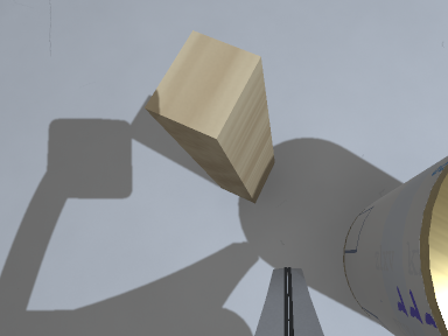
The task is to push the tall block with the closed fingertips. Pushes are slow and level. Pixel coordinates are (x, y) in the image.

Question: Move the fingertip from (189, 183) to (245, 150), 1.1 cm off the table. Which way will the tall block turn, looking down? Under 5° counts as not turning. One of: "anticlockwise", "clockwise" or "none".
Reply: clockwise

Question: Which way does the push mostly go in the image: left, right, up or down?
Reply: right
